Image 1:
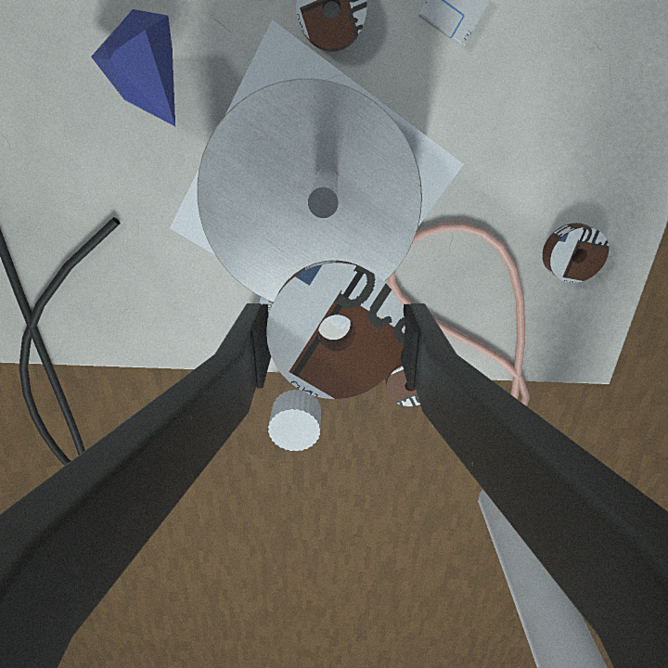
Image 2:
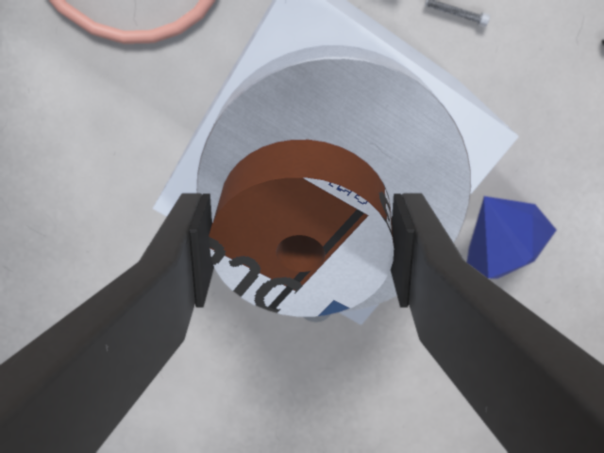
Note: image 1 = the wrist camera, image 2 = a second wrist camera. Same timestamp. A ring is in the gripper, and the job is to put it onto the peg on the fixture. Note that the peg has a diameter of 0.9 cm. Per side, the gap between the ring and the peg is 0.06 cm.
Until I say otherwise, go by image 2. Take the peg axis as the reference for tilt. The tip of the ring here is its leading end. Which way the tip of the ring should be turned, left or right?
It should be turned to the left.

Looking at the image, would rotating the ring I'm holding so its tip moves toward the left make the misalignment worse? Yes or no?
No

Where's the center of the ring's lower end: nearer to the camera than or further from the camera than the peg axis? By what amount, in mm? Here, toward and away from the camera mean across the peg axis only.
nearer, 34 mm

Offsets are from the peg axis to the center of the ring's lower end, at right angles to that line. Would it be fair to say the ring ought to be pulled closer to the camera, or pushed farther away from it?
pushed

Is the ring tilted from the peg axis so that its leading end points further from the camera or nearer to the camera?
nearer

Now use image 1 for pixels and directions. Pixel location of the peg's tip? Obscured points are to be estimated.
(323, 202)

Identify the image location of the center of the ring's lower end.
(333, 323)

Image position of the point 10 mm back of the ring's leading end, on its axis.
(335, 330)

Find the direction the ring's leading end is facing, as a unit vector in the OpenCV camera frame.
[-0.06, -0.21, 0.98]

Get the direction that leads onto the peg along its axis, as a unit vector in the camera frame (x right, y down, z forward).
[0.00, -0.44, 0.90]

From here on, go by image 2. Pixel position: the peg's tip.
(315, 308)

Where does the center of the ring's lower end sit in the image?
(304, 212)

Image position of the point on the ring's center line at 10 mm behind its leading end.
(301, 241)

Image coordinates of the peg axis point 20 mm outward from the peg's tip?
(317, 354)

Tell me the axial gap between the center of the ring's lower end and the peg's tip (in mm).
13 mm

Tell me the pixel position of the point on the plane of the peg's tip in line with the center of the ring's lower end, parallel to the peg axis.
(304, 191)

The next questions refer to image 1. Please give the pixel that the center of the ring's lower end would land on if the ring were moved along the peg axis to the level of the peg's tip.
(333, 307)
